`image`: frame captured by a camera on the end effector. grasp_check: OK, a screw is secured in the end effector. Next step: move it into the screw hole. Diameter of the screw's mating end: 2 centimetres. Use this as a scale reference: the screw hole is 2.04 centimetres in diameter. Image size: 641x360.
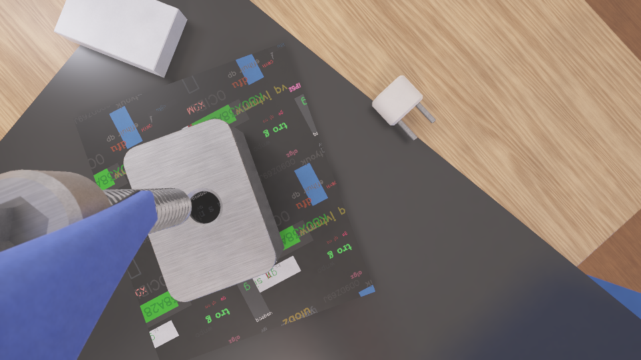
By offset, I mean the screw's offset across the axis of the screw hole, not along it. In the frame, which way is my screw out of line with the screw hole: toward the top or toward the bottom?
top

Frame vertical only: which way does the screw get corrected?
Toward the bottom

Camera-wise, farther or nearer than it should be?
Farther

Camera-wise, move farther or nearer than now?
Nearer
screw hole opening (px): (202, 207)
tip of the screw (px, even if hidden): (173, 206)
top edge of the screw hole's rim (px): (199, 191)
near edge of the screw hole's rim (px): (219, 204)
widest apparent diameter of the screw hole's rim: 33 px
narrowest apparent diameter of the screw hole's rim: 33 px
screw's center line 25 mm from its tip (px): (145, 211)
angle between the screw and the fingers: 20 degrees
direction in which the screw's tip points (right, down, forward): [0.00, 0.01, 1.00]
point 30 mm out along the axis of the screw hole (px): (180, 212)
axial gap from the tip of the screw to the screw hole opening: 30.7 mm
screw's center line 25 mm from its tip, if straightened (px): (145, 211)
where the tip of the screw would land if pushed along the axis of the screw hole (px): (197, 202)
